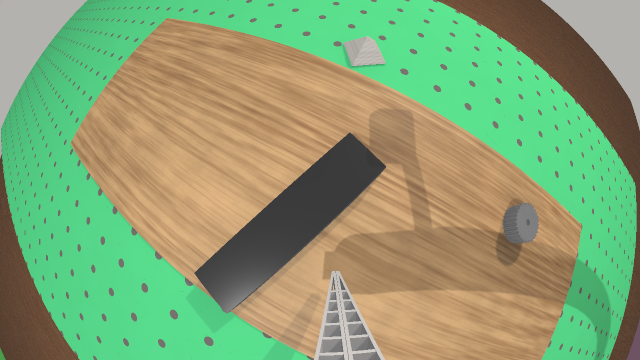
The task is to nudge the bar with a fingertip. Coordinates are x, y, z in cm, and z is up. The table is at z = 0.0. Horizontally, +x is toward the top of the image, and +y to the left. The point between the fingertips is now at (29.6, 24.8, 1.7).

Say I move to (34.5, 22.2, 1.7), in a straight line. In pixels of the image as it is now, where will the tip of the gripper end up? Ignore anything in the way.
(369, 206)

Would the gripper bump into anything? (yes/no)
no

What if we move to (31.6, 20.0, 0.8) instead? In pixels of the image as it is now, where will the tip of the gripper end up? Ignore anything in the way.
(395, 245)
